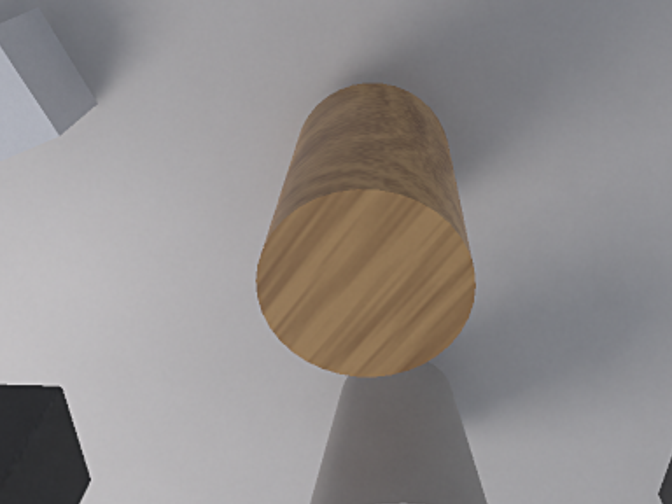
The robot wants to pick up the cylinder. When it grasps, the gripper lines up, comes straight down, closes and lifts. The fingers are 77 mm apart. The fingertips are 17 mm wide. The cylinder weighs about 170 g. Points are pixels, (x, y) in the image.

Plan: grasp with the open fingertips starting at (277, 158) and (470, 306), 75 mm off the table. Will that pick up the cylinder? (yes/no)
yes
